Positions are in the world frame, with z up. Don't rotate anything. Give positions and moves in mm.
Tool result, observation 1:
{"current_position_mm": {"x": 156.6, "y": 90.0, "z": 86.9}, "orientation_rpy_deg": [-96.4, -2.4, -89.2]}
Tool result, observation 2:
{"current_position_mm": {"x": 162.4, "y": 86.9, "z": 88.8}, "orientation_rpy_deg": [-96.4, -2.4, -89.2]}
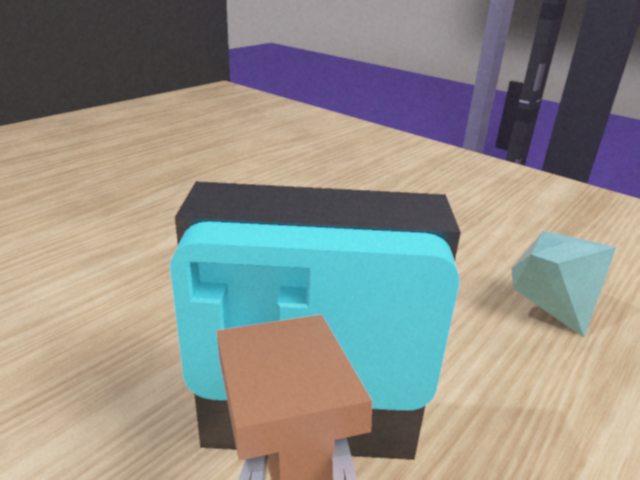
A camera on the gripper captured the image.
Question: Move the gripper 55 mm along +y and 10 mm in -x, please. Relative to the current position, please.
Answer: {"x": -10.0, "y": 55.0, "z": 0.0}
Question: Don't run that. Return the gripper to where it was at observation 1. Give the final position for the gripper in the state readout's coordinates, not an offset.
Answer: {"x": 156.6, "y": 90.0, "z": 86.9}
